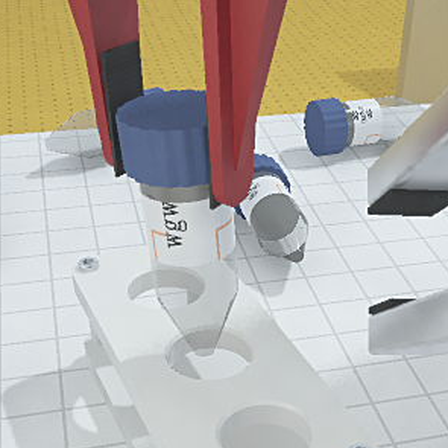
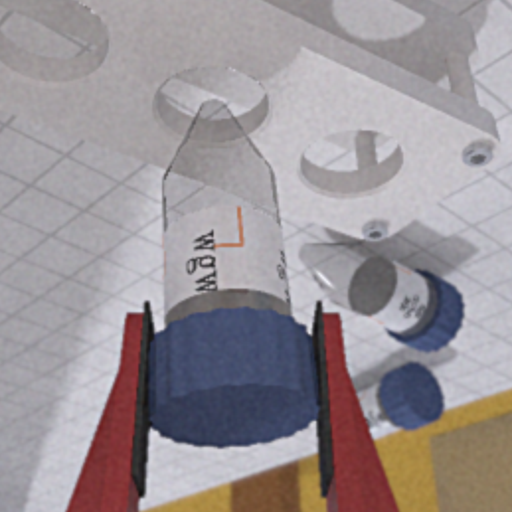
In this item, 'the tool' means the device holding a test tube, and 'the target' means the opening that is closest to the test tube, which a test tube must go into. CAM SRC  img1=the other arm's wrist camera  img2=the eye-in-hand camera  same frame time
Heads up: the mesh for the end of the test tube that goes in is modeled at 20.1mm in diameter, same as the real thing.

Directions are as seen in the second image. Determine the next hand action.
Swing the test tube's tail end 4.0 deg left, pivoting on its leading end. Move the test tube 2.2 mm away from the camera. Then push it straight in.
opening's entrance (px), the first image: [209, 351]
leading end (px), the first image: [204, 351]
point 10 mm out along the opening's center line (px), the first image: [208, 319]
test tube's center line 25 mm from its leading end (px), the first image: [194, 264]
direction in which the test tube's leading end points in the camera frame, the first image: [0.03, 0.77, 0.64]
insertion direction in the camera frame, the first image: [-0.03, 0.75, 0.66]
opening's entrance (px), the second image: [212, 110]
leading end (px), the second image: [213, 108]
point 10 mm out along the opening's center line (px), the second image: [211, 150]
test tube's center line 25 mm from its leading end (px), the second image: [221, 216]
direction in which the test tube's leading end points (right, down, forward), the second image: [-0.07, -0.82, 0.57]
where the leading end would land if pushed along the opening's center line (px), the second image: [213, 102]
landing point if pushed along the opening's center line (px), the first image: [204, 355]

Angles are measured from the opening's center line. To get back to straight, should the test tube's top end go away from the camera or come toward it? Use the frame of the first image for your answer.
Toward
